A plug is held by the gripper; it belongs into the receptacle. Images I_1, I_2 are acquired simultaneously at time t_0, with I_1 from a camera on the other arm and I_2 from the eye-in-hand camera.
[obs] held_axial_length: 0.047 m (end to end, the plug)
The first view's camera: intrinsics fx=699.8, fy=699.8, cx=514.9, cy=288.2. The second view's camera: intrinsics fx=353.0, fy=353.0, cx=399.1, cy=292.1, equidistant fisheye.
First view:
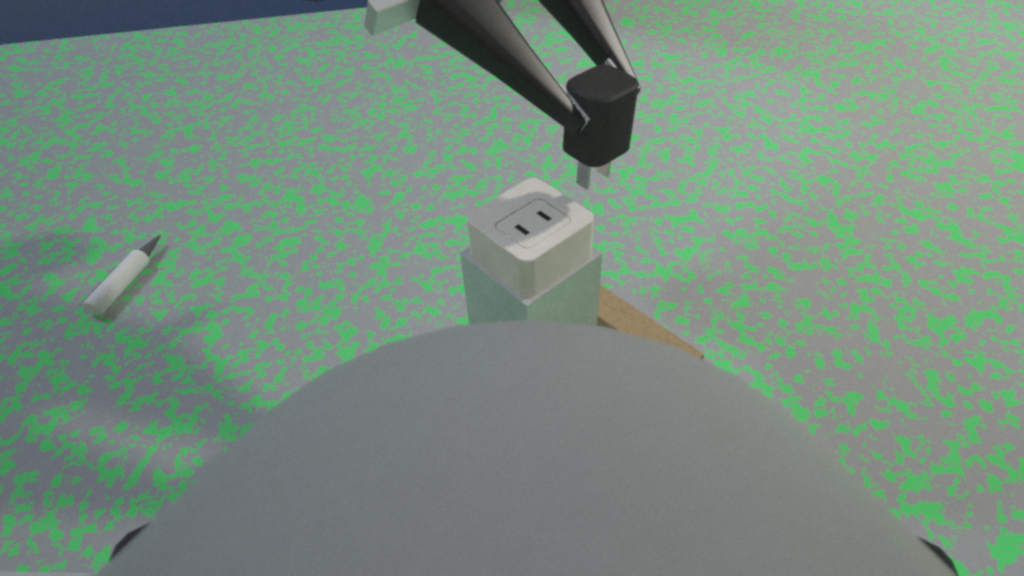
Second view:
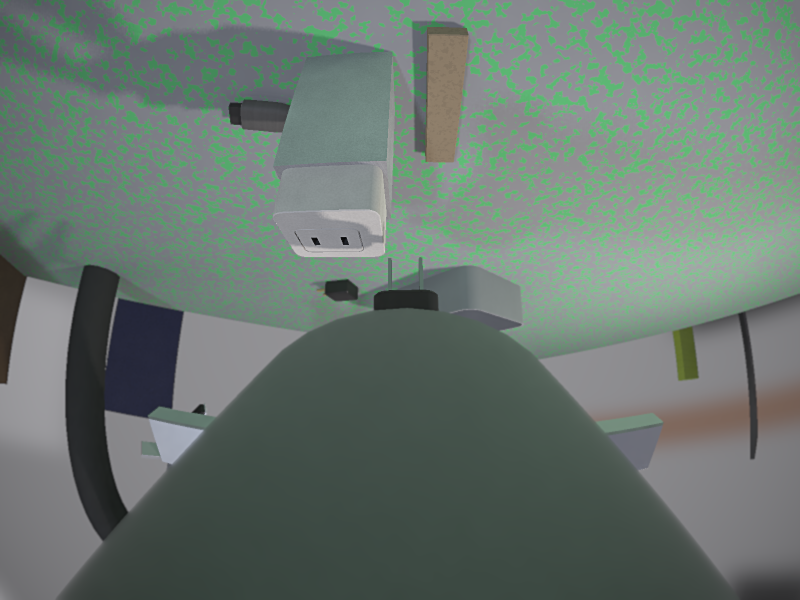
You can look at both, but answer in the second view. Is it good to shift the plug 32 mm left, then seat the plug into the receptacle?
Yes. It's already straight, so go ahead.
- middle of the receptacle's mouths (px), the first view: (533, 222)
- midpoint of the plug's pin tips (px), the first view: (592, 180)
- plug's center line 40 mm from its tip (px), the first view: (601, 98)
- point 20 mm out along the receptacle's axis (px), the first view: (532, 185)
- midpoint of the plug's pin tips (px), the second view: (405, 259)
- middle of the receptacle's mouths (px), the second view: (330, 241)
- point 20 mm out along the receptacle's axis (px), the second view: (325, 285)
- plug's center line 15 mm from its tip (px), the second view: (405, 294)
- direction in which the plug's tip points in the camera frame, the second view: [-0.01, -0.95, 0.30]
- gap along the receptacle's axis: 7 mm
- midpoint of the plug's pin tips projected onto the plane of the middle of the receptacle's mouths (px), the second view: (405, 244)
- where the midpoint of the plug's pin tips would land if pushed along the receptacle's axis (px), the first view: (591, 193)

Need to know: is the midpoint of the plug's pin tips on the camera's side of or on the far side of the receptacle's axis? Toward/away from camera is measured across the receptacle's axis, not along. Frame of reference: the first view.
far side

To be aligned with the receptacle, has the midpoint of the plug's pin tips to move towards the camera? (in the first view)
yes
